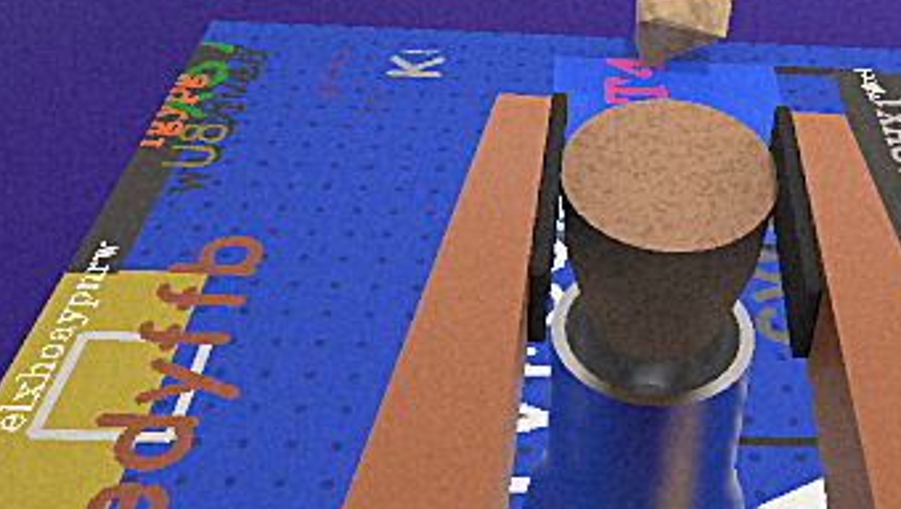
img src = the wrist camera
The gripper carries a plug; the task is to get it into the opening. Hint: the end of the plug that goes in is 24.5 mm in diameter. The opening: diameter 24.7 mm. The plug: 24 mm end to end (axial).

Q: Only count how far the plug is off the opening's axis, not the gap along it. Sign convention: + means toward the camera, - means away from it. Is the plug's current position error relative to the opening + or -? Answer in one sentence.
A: The error is +.
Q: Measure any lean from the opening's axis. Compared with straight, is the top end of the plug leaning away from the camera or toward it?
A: Toward
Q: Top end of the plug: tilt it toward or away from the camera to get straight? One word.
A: away
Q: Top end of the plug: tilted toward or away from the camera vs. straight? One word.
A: toward
